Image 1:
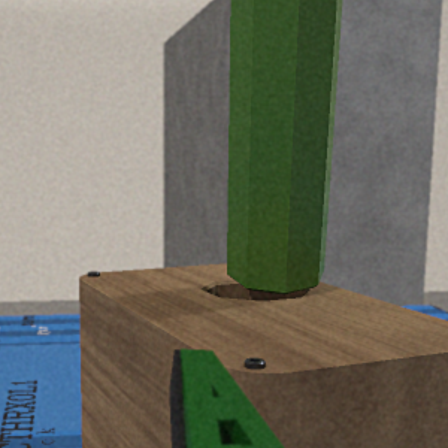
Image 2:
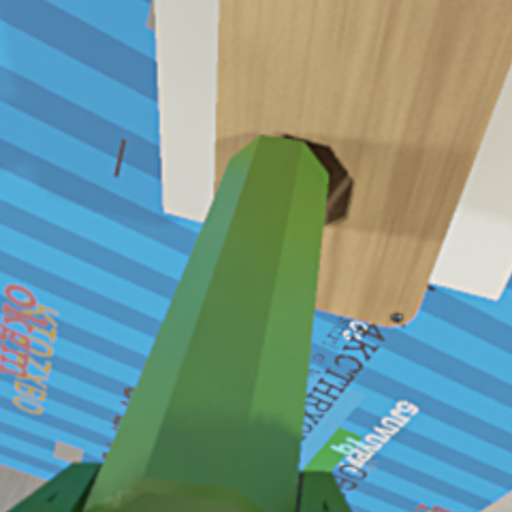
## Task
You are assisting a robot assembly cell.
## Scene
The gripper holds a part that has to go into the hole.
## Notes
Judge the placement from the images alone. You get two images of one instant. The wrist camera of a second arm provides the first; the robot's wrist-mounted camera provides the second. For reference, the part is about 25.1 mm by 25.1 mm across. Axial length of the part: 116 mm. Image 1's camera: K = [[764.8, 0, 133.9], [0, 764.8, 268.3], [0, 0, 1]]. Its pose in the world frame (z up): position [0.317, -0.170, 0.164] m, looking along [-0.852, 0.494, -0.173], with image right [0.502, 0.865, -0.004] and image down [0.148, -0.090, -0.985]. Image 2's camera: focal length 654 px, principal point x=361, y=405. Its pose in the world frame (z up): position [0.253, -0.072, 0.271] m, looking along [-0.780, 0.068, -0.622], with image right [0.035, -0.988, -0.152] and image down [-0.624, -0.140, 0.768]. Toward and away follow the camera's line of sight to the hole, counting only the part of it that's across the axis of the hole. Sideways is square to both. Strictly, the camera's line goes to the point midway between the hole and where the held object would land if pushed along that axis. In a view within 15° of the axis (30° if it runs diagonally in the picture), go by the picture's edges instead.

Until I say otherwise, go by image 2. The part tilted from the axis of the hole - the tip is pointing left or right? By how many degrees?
left, 4°

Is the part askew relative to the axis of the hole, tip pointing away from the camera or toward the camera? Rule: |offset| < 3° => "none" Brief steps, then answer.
If it were straight, the part would be seen about 36° from end-on
It's seen about 23° from end-on
Its back end leans 36 - 23 = 13° toward the camera, so its tip points away from the camera
Final answer: away

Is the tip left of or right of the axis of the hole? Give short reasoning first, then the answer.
Tip at x=278, y=185, hole at x=300, y=187
Gap along the axis ≈ 3.8 mm
Pushed straight in, it lands at x=281, y=177
Its miss has a component of 21.3 px left
Scale that way ≈ 3.89 px/mm
Offset = 21.3 / 3.89 = 5.5 mm
Final answer: left
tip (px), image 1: x=275, y=275
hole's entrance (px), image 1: x=255, y=289
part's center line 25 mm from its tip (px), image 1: x=278, y=189
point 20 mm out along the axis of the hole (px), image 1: x=257, y=217
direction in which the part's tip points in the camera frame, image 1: [0.03, 0.92, 0.39]
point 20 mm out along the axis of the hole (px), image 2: x=283, y=233
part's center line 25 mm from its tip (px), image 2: x=267, y=228
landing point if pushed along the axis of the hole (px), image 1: x=275, y=289

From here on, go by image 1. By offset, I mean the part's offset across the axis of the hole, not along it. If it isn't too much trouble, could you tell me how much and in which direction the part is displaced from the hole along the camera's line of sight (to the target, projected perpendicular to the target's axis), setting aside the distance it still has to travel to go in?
1.1 mm away from the camera

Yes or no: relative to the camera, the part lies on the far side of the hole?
Yes
